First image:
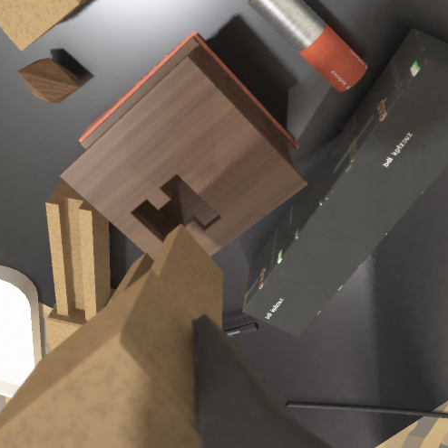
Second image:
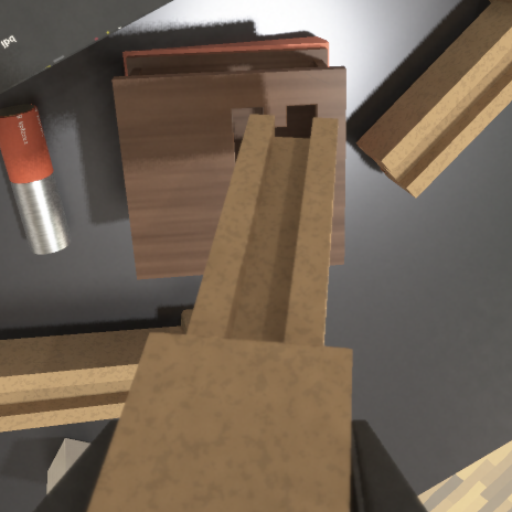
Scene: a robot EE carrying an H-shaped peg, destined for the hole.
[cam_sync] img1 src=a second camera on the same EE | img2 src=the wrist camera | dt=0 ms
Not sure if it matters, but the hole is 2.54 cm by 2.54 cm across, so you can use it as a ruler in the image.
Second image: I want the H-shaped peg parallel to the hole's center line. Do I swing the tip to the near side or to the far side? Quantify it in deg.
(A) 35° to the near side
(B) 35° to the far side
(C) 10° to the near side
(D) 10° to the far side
D
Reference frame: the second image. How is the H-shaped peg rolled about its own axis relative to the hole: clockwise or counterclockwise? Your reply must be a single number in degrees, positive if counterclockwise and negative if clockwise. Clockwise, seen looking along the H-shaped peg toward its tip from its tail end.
-2
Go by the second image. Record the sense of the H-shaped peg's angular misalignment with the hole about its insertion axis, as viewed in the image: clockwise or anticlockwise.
clockwise
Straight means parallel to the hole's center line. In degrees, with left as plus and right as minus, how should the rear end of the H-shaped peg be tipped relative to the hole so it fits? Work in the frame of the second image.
-16°
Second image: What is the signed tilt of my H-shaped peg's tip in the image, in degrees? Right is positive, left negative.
16°
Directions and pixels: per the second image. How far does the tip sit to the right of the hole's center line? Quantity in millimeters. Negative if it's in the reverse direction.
4.2
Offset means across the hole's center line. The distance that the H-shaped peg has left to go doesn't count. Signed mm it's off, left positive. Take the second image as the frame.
-4.2 mm
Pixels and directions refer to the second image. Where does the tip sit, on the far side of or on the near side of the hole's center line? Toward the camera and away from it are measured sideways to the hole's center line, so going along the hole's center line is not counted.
near side
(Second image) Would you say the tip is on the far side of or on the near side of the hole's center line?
near side
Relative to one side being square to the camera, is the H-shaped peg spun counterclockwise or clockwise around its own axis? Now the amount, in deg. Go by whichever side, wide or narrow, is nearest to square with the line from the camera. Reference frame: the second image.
7° counterclockwise
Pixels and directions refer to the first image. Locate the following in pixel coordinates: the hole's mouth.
(175, 215)
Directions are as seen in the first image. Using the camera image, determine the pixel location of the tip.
(177, 267)
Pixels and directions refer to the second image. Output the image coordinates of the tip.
(293, 153)
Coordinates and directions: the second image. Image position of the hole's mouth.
(275, 147)
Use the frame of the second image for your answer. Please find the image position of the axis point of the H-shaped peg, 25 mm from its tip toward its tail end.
(284, 211)
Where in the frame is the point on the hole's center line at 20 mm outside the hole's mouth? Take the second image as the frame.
(282, 169)
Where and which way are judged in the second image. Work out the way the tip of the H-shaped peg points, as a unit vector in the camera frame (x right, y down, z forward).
[0.10, -0.59, 0.80]
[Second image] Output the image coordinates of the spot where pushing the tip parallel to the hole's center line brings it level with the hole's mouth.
(283, 125)
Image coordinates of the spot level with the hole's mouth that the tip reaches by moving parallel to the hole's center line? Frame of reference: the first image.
(182, 229)
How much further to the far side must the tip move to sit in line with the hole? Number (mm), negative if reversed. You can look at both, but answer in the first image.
-6.0
